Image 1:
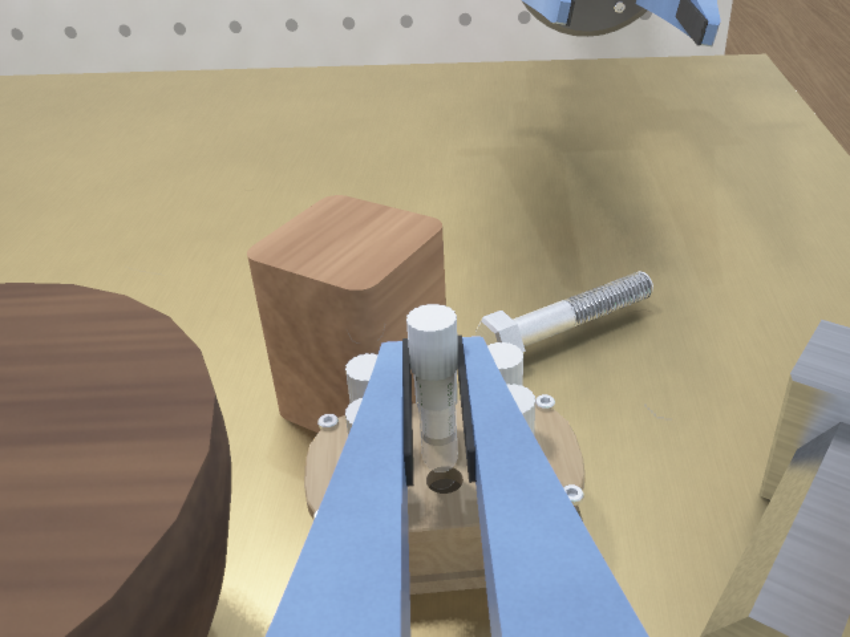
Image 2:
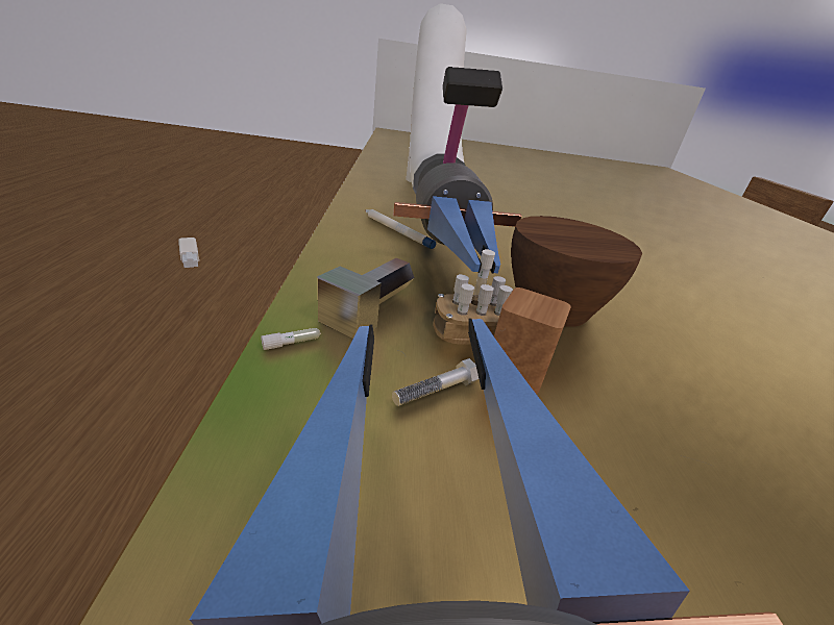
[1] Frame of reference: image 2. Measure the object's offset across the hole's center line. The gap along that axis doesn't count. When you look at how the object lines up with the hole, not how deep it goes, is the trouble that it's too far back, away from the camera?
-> Yes

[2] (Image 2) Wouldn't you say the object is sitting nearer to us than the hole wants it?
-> No

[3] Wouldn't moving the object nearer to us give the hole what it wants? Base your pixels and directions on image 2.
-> Yes

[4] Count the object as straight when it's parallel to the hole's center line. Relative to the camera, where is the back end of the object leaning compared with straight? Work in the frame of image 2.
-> Toward the camera

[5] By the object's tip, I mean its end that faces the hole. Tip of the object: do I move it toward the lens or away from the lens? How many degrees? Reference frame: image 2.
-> Toward the lens, 2°
